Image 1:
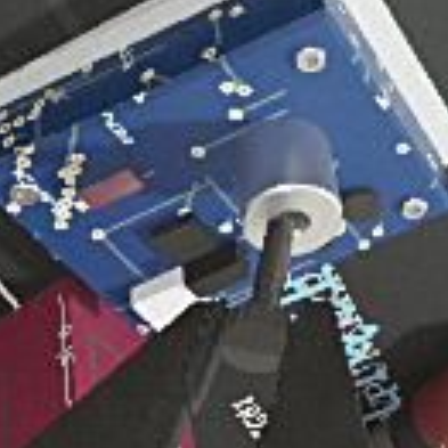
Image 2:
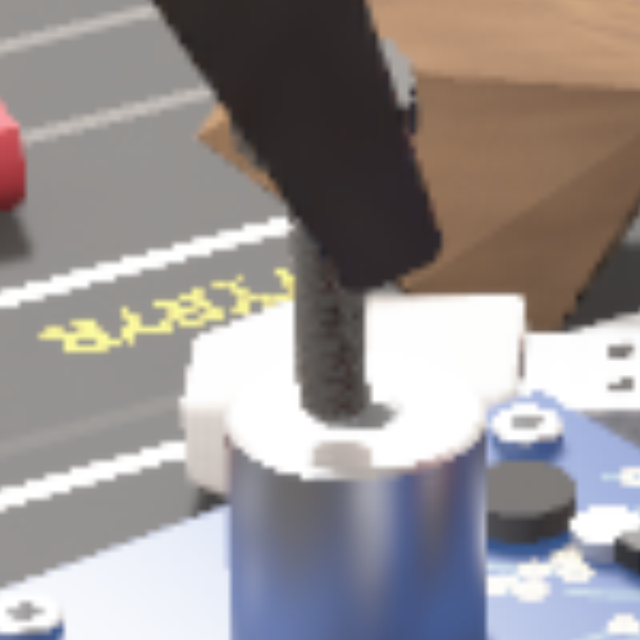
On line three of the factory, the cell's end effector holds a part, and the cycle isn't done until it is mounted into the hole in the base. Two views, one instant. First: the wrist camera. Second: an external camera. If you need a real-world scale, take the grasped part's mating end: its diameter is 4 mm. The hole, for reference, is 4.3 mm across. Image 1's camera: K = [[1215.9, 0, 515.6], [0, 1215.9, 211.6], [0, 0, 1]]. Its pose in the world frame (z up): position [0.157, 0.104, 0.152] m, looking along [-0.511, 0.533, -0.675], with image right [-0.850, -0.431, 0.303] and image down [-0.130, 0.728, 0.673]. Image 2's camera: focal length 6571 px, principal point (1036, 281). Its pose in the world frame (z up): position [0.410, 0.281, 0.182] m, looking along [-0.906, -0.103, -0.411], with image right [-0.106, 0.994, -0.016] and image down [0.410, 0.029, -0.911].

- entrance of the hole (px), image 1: (292, 222)
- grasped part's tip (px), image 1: (281, 225)
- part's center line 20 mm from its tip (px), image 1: (258, 335)
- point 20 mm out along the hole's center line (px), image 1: (310, 334)
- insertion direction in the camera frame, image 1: [-0.24, -0.70, 0.67]
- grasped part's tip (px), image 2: (333, 398)
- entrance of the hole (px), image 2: (355, 409)
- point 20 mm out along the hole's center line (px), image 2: (350, 73)
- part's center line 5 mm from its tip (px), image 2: (331, 328)
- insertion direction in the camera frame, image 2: [-0.03, 0.89, 0.46]
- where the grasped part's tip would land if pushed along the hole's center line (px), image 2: (333, 426)
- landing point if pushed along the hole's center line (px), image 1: (280, 216)
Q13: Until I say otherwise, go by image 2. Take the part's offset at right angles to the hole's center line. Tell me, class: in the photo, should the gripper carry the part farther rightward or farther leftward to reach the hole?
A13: It should carry it farther rightward.
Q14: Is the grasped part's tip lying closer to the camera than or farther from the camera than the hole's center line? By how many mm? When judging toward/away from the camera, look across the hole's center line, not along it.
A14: closer, 1.8 mm
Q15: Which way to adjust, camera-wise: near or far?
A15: Far.
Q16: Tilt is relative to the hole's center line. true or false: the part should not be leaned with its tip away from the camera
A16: true
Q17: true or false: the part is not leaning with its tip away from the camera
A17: false
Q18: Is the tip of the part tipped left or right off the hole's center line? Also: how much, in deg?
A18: right, 0.6 deg
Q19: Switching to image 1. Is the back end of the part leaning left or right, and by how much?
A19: Left, 13.6°
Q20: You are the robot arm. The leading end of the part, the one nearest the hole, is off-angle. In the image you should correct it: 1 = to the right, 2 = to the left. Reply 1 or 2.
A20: 2
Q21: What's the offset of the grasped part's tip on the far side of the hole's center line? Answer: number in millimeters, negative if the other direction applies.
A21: -1.6
